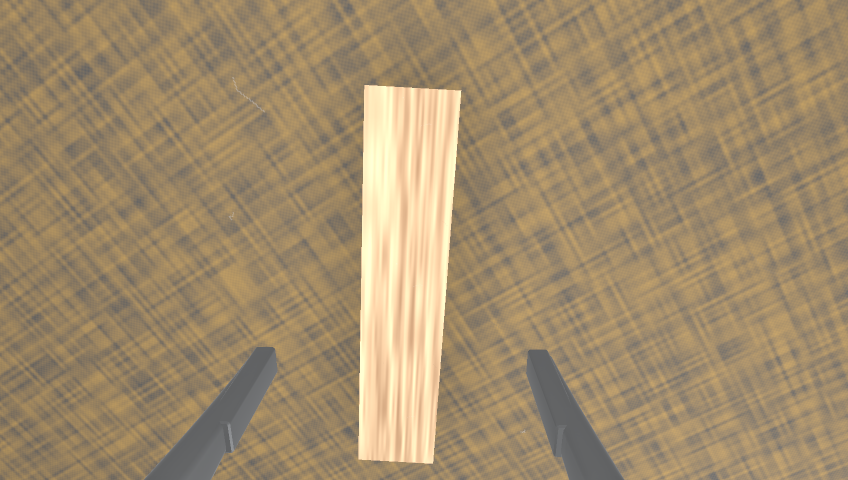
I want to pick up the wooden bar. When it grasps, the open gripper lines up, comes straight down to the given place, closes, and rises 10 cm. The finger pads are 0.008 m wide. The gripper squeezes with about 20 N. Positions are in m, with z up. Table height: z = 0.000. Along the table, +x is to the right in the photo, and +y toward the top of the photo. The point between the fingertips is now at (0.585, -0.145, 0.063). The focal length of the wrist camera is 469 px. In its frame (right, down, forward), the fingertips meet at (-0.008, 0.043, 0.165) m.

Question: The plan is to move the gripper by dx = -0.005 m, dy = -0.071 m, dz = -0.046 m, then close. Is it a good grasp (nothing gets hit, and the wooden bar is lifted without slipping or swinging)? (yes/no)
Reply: yes

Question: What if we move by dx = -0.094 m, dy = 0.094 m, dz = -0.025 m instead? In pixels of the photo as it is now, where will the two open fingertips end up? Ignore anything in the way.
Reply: (2, 80) and (256, 80)

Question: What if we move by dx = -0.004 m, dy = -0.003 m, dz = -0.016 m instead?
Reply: (281, 343) and (508, 345)

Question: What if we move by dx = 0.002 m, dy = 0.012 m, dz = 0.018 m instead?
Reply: (262, 357) and (548, 360)

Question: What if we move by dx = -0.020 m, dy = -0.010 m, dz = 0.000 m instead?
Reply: (224, 384) and (469, 386)
